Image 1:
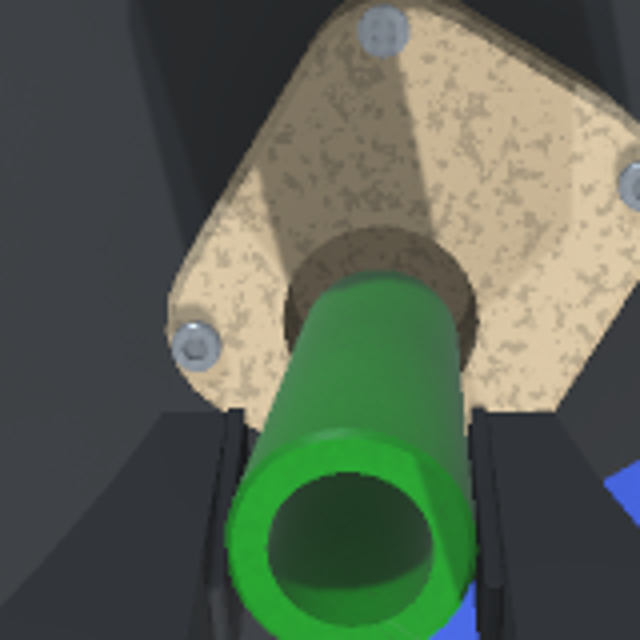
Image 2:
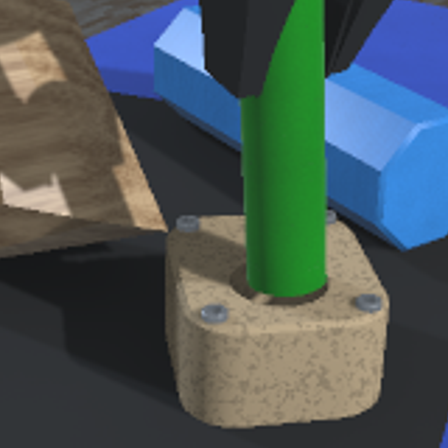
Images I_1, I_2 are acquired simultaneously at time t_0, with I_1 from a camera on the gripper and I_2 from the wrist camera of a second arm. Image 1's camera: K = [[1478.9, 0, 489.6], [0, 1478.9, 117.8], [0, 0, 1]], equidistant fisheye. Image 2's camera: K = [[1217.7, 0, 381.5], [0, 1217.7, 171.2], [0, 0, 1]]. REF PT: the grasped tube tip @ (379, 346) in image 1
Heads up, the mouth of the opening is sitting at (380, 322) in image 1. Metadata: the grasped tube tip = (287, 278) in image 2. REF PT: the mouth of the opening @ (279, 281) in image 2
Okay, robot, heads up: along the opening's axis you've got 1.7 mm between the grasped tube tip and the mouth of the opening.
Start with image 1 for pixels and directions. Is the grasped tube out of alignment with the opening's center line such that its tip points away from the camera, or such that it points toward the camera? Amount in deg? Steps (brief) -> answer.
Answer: If it were straight, the grasped tube would be seen about 18° from end-on
It's seen about 13° from end-on
Its back end leans 18 - 13 = 5° toward the camera, so its tip points away from the camera
Final answer: Away, 5°
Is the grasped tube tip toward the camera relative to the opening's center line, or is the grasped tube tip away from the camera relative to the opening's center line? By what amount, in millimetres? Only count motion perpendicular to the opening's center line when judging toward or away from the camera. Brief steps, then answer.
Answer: Image 1: tip at (379, 346), opening at (380, 322)
Image 2: tip at (287, 278), opening at (279, 281)
Let g be the gap along the axis, d the offset away from image 1's camera, and s the offset to the right in image 1
s ≈ -0.1 mm
In image 1 it looks 2.6 mm out along the axis: 0.29 g + 0.96 d = 2.6
In image 2 it looks 0.7 mm out along the axis: 0.87 g - 0.36 d + 0.34 s = 0.7
Solving: g = 1.7 mm, d = 2.2 mm
Final answer: Away, 2.2 mm
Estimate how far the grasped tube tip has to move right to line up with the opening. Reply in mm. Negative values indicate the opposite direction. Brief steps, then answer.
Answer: Tip at (379, 346), opening at (380, 322)
Gap along the axis ≈ 1.7 mm
Pushed straight in, it lands at (380, 341)
Its miss has a component of 0.6 px left
Scale that way ≈ 9.55 px/mm
Offset = 0.6 / 9.55 = 0.1 mm
Final answer: +0.1
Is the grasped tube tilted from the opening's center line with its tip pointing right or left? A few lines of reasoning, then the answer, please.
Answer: Tip at (379, 346)
50 mm back along its center line: (357, 500)
If it were straight, that would be at (377, 555)
The difference has a component of 20.6 px left
At about 14.05 px/mm, that's 20.6 / 14.05 = 1.5 mm
Its back end leans asin(1.5 / 50) = 2° that way, so its tip points right
Final answer: Right
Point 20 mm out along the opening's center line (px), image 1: (380, 384)
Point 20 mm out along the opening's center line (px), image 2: (285, 193)
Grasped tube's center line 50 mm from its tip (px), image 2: (280, 41)
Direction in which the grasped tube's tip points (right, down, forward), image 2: [-0.01, 0.93, 0.37]
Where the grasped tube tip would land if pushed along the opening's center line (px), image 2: (286, 285)
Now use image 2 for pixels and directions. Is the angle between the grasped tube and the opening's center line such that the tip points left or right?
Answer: Right
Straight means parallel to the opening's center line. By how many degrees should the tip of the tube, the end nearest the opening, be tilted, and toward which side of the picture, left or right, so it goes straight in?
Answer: 5° to the left
